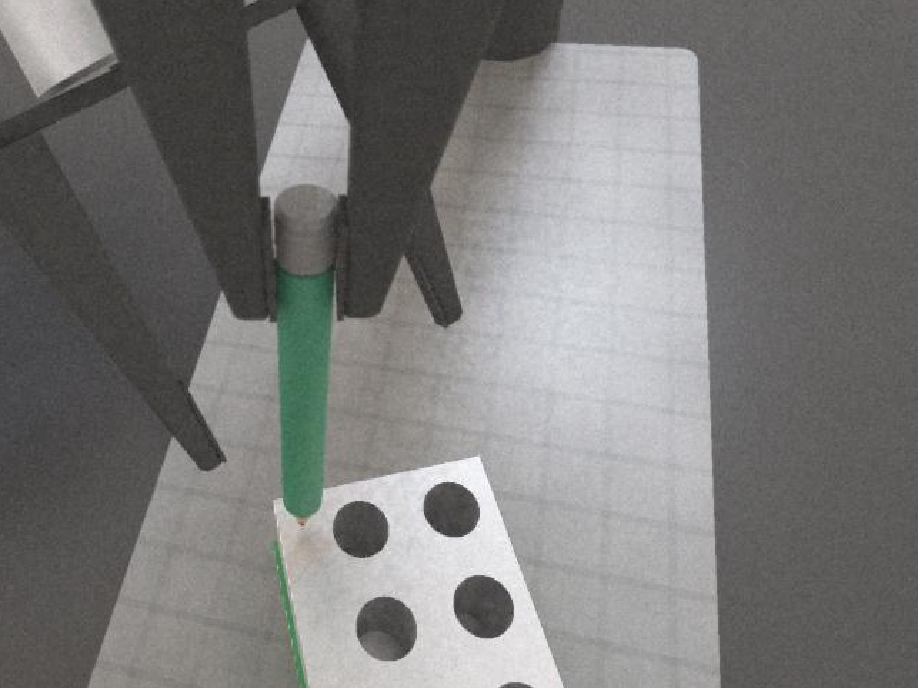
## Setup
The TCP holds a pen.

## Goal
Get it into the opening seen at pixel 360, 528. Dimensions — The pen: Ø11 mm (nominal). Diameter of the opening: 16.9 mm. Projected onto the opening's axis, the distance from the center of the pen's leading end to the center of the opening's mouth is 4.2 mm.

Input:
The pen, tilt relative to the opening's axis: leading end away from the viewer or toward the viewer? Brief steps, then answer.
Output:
Leading end at x=302, y=524
50 mm back along its center line: x=303, y=444
If it were straight, that would be at x=298, y=457
The difference has a component of 13.4 px away from the viewer
At about 3.86 px/mm, that's 13.4 / 3.86 = 3.5 mm
Its tail end leans asin(3.5 / 50) = 4° that way, so its leading end points toward the viewer
Final answer: toward
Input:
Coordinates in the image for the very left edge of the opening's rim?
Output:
x=332, y=527
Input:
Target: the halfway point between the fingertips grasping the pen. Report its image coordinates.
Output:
x=306, y=306
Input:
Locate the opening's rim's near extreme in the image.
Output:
x=360, y=557
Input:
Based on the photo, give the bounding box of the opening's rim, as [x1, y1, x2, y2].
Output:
[332, 501, 389, 557]
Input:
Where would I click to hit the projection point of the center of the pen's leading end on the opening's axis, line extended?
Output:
x=361, y=524
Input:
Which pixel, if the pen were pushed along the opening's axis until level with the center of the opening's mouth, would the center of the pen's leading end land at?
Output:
x=302, y=528
